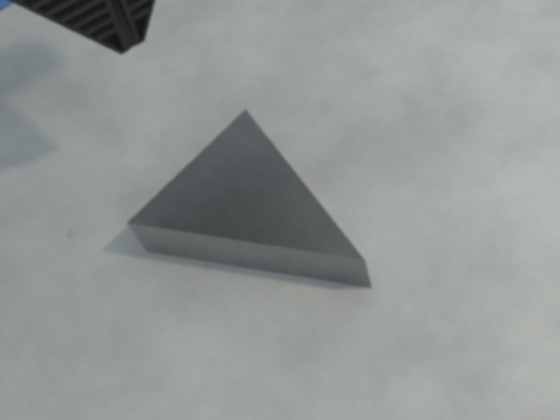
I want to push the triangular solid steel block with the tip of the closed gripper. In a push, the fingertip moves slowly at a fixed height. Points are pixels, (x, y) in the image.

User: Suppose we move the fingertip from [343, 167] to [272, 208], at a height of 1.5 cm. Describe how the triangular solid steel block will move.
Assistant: It slides, and turns clockwise by about 10° (seen from above).
